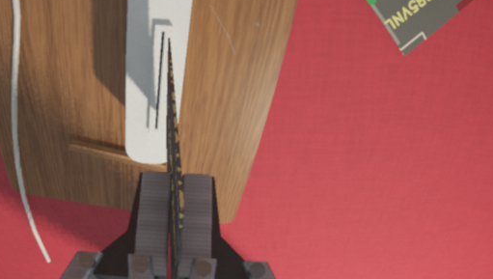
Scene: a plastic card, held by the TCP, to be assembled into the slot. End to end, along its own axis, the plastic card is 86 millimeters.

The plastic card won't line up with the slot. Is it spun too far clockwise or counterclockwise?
It's spun 3° too far counterclockwise.
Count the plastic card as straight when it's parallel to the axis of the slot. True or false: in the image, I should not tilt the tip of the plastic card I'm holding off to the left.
True
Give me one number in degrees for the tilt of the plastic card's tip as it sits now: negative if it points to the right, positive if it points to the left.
+4°
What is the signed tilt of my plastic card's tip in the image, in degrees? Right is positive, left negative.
-4°
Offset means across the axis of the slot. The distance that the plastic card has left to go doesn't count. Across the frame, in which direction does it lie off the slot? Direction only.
right
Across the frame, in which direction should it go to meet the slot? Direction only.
left
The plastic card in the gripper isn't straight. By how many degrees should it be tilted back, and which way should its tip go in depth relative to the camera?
4°, tip away from the camera
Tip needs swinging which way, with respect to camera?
Away from the camera.
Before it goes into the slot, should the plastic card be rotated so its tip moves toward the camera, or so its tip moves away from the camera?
It should be rotated so its tip moves away from the camera.
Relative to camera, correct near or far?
Far
